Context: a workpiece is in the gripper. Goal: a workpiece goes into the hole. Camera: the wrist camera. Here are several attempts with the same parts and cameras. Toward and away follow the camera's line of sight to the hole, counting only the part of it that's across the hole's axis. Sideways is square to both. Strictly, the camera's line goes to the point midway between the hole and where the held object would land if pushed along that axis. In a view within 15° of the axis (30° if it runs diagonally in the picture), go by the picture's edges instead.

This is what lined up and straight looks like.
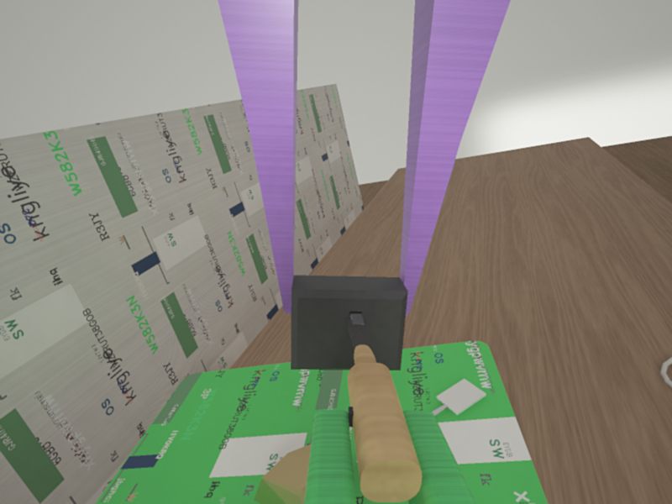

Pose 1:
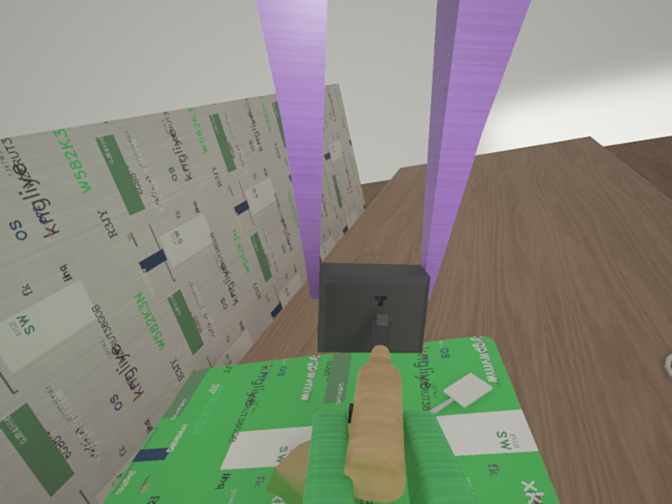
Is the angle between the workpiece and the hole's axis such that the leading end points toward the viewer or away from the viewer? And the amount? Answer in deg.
4 deg away

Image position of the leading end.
[382, 319]

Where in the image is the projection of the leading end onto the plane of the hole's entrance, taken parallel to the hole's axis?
[378, 308]

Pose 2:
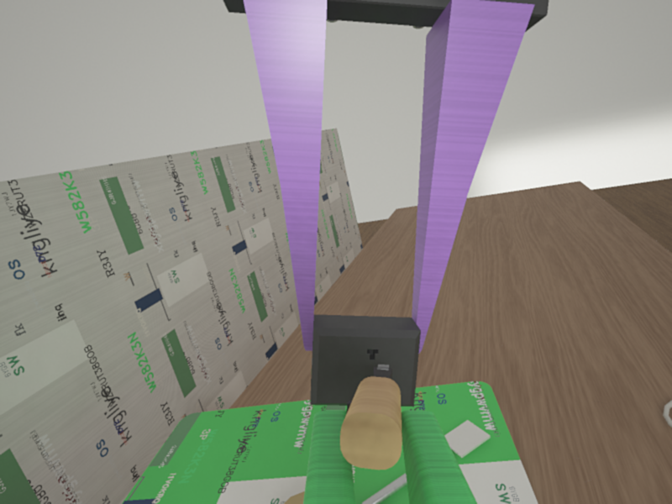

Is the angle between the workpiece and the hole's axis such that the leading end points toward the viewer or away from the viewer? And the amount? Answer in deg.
19 deg away

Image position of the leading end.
[383, 369]

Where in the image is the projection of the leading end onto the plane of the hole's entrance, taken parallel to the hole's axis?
[379, 357]

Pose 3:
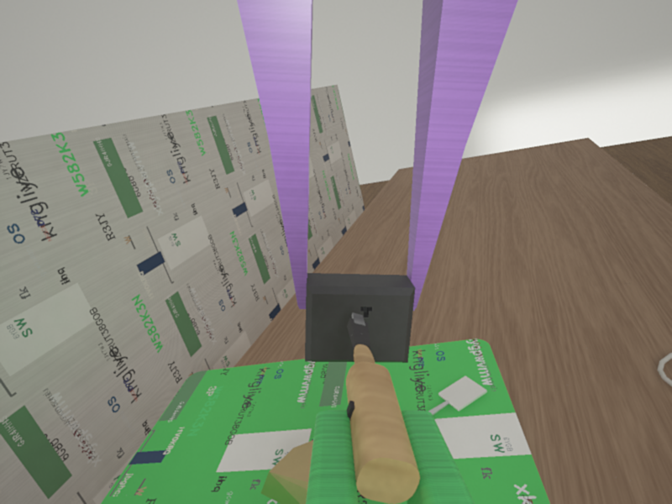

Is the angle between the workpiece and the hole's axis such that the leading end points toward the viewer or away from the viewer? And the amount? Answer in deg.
0 deg

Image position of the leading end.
[356, 318]

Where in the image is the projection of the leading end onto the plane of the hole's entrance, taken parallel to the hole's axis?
[353, 307]

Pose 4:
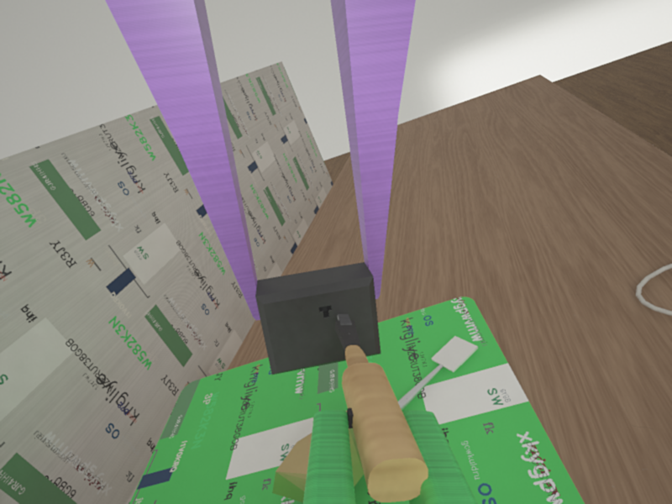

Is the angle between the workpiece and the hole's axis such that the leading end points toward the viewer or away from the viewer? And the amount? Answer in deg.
3 deg away

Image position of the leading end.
[342, 318]

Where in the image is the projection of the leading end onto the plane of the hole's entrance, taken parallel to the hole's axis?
[342, 317]

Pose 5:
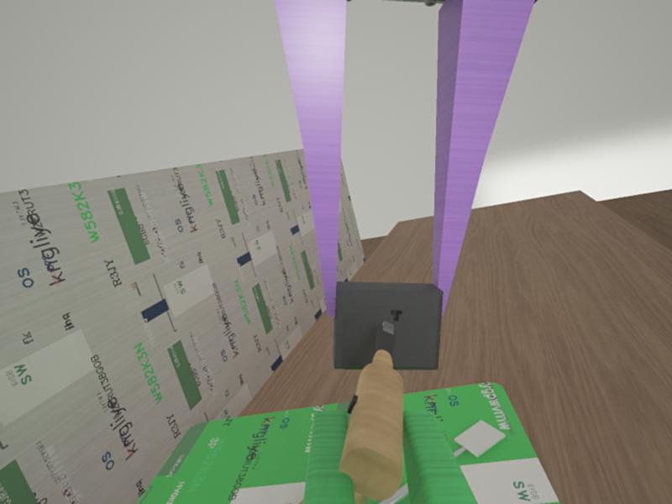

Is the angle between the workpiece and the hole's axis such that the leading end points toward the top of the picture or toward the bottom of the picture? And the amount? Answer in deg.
5 deg up

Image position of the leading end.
[386, 327]

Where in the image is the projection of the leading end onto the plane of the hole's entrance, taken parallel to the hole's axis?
[381, 317]

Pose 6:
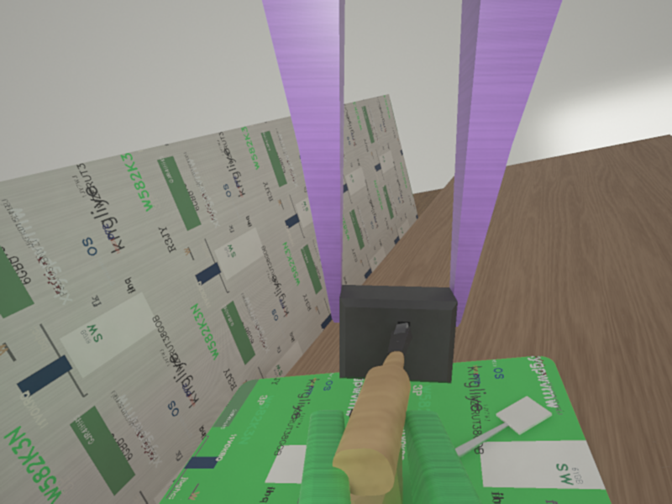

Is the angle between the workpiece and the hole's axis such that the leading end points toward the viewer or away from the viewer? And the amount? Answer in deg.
4 deg away

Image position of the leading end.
[403, 328]

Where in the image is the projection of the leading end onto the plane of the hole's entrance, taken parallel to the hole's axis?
[403, 327]
